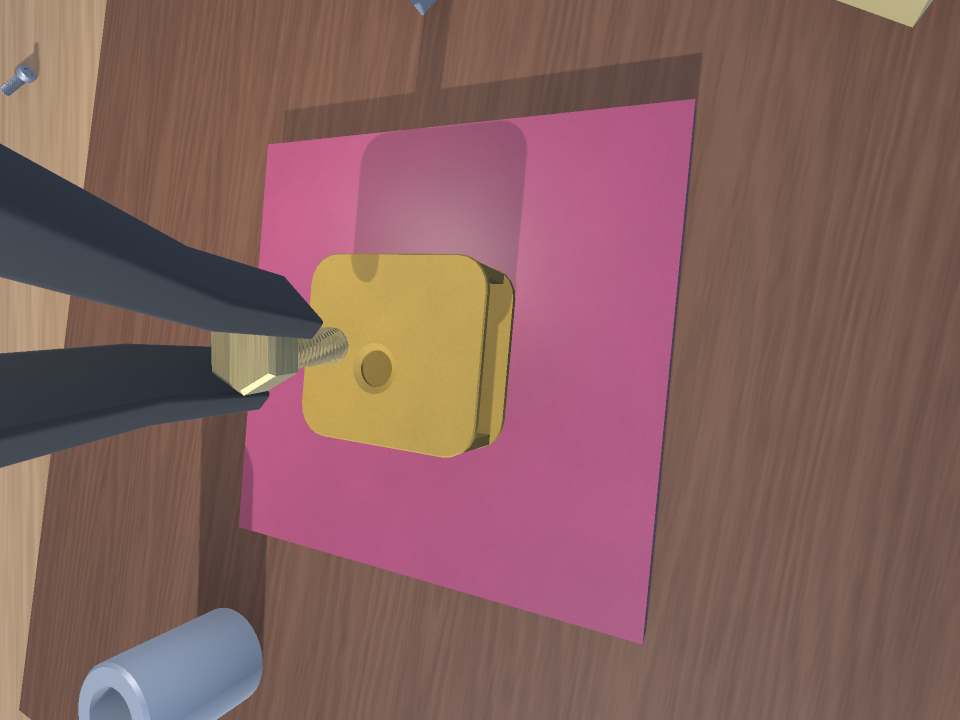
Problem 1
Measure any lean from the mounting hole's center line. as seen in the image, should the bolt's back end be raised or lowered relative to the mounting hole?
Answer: it should be raised.
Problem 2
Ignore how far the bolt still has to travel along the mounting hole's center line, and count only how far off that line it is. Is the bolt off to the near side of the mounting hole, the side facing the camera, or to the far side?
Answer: far
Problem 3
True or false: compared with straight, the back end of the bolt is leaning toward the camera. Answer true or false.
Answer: true
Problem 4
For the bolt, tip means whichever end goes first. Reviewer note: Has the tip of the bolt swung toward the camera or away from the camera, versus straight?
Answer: The tip has swung 9° away from the camera.
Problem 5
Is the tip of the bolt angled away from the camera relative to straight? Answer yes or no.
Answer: yes
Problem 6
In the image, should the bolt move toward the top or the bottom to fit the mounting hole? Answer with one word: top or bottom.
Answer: bottom
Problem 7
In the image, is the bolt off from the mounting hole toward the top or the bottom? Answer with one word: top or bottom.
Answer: top
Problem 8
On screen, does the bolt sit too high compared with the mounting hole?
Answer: Yes
